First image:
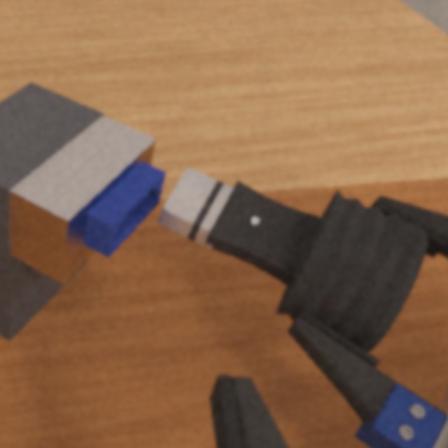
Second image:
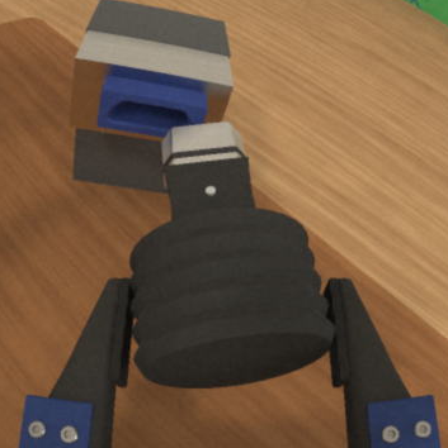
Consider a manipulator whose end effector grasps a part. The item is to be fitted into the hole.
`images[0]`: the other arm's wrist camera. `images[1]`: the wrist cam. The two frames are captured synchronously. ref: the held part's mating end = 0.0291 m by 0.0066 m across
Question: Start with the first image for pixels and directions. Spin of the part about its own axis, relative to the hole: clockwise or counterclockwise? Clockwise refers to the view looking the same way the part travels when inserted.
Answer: counterclockwise
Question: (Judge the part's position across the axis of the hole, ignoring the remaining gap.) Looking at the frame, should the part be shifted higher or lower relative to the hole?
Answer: Lower
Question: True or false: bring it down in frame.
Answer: True
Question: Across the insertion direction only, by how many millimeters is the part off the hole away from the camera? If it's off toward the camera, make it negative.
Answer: +12.2 mm
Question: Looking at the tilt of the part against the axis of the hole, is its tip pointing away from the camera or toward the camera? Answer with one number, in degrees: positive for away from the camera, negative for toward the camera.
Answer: -7
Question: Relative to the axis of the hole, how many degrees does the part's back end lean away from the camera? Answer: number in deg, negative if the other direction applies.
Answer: 7
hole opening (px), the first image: (137, 213)
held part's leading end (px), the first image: (174, 191)
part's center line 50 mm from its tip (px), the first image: (297, 248)
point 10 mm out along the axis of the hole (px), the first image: (161, 225)
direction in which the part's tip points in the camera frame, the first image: [-0.86, -0.43, 0.26]
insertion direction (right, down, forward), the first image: [-0.82, -0.43, 0.38]
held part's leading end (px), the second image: (200, 130)
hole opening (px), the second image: (151, 117)
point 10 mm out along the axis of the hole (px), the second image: (149, 133)
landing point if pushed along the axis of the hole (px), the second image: (200, 121)
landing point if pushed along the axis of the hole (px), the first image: (161, 185)
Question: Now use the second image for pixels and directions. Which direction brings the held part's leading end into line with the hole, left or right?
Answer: left
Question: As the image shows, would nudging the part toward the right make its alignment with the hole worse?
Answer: Yes
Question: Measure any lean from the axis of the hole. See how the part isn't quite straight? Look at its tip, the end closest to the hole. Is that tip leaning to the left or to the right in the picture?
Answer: Left
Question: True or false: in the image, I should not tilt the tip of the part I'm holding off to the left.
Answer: True
